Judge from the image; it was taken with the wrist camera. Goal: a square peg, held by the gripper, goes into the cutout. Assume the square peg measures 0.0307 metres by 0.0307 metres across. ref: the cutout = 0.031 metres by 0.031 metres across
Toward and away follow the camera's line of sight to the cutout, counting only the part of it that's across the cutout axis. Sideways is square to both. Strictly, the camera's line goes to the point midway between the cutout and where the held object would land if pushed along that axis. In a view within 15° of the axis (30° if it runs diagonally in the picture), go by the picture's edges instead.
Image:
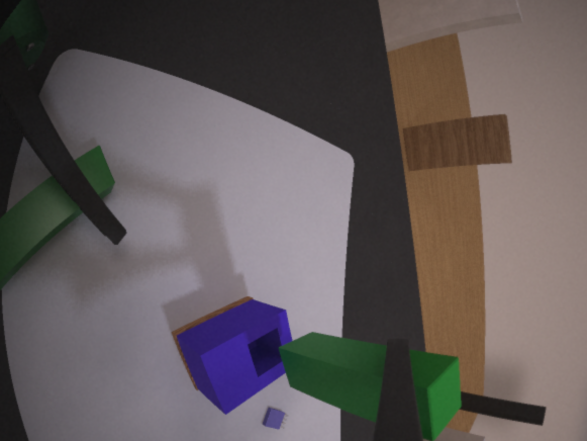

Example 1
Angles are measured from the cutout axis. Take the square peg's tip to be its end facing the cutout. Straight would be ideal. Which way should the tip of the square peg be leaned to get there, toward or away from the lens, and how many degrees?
Toward the lens, 10°
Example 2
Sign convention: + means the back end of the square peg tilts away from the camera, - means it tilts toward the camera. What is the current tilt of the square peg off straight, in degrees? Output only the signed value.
-10
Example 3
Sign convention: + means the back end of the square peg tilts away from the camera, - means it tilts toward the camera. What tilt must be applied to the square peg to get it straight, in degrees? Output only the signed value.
+10
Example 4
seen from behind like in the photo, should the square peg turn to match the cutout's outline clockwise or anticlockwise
anticlockwise
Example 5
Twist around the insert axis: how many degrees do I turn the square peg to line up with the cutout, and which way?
4°, counterclockwise
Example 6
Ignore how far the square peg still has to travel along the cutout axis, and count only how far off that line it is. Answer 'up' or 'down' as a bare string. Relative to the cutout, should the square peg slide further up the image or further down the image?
down
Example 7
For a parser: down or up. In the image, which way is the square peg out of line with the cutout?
up
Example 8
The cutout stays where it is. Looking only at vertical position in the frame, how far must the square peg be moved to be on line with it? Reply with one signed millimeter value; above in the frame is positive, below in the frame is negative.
-6.3 mm
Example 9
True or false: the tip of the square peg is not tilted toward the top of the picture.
True
